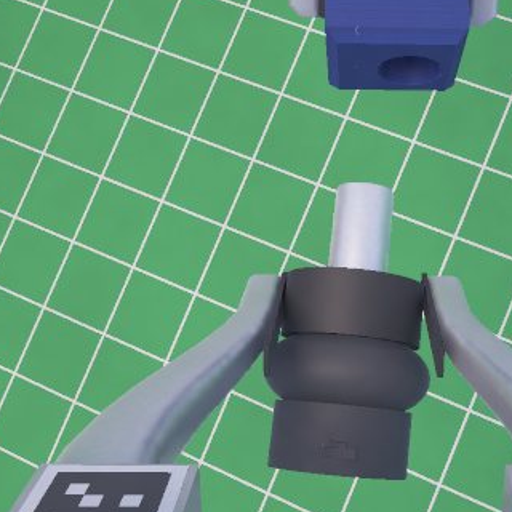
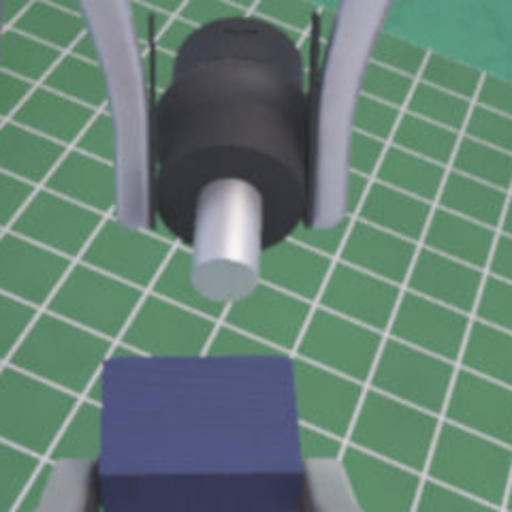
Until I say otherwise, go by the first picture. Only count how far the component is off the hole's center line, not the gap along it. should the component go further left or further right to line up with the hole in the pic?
further right
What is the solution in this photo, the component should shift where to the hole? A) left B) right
B
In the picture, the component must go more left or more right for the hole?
More right
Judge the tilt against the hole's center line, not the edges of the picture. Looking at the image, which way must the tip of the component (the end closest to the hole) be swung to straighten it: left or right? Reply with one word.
left
